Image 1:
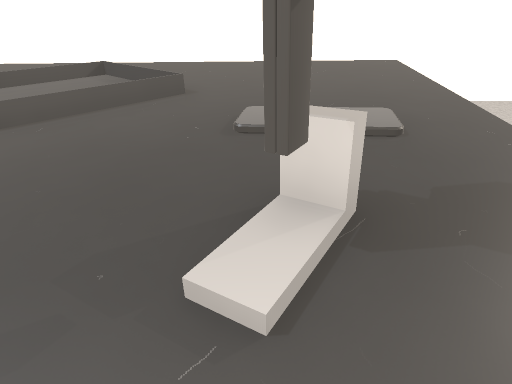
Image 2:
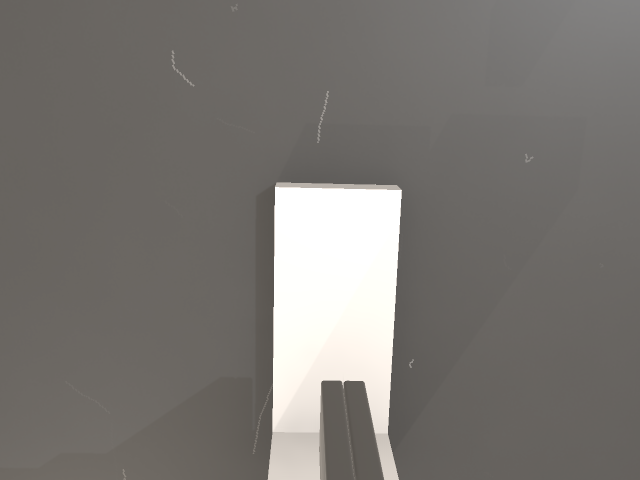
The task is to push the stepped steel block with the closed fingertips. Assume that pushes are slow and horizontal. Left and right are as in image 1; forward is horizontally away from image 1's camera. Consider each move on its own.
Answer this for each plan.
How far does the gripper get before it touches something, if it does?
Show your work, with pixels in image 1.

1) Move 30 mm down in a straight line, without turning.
Path of the gripper's tip: (287, 147) to (286, 211)
Height above the table: 47 mm to 18 mm
Nothing is in the way.
Answer: All the way

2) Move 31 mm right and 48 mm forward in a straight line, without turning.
Path of the gripper's tip: (287, 147) to (338, 114)
Height above the table: 47 mm to 47 mm
After 18 mm, a finger hits the stepped steel block at (312, 128).
Answer: About 18 mm

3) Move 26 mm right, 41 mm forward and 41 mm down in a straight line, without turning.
Path of the gripper's tip: (287, 147) to (326, 190)
Height above the table: 47 mm to 7 mm
After 24 mm, a finger hits the stepped steel block at (311, 158).
Answer: About 24 mm
